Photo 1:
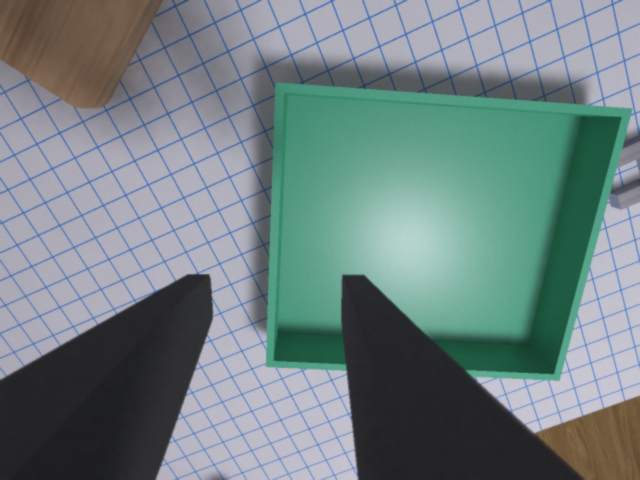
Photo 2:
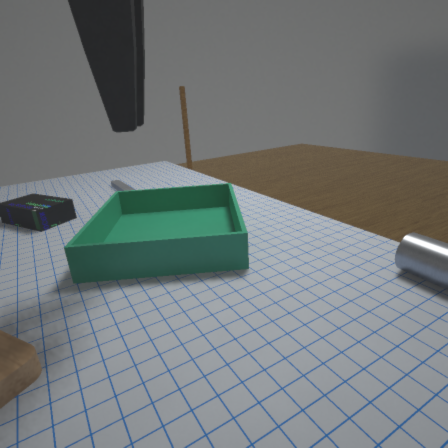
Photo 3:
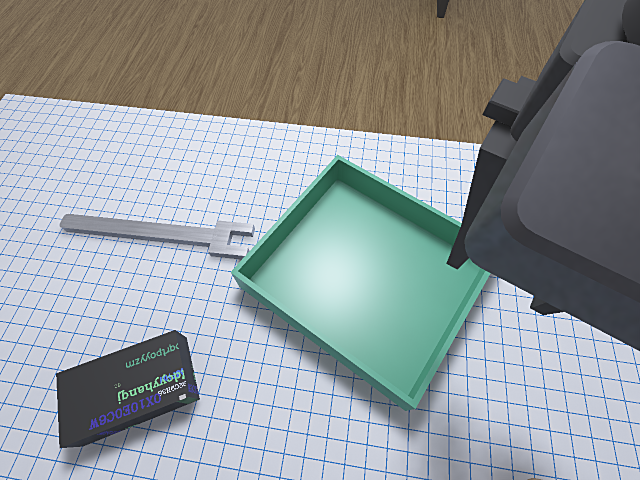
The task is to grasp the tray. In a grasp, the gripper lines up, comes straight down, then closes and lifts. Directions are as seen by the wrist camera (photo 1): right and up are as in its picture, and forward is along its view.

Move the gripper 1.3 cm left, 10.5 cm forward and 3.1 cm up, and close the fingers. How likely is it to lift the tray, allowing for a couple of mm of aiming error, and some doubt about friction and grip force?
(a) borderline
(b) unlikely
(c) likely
c

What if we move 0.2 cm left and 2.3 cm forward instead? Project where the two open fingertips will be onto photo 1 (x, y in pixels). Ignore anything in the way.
(223, 286) and (332, 287)

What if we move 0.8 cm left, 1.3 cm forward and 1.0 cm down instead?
(196, 322) and (313, 322)

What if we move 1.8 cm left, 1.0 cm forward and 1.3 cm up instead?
(163, 251) and (283, 252)

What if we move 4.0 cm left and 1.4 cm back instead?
(45, 302) and (192, 302)
